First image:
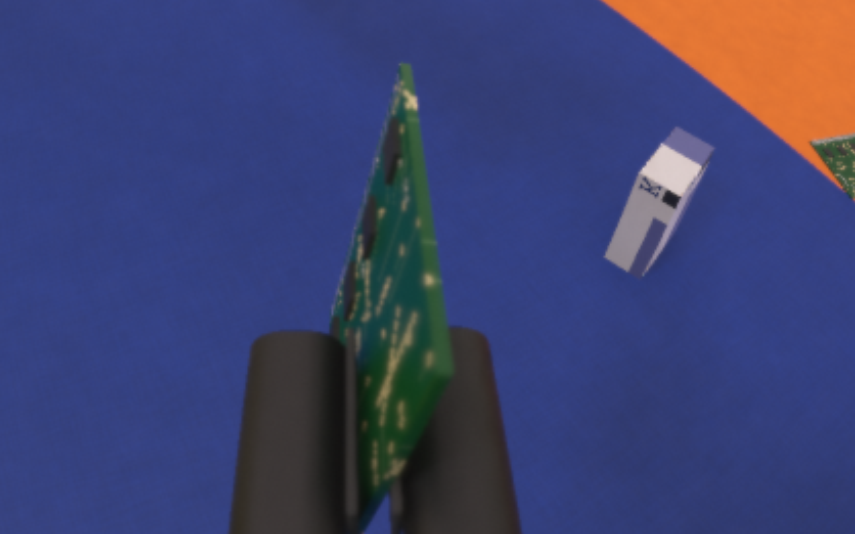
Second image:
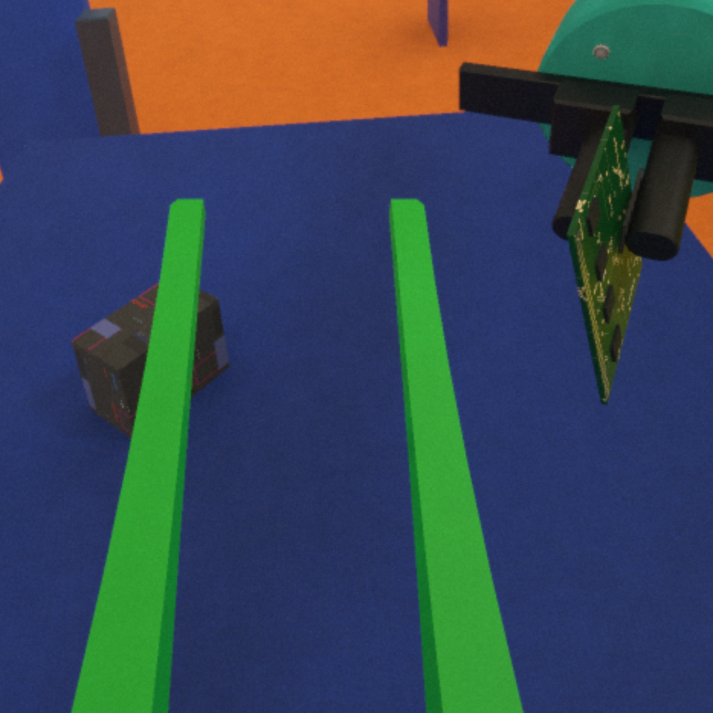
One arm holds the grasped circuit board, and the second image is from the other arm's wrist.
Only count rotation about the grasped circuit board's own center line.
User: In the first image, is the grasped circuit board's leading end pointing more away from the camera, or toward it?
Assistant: Away
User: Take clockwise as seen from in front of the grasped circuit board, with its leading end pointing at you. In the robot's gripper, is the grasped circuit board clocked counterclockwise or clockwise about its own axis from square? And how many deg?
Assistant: 13 degrees counterclockwise
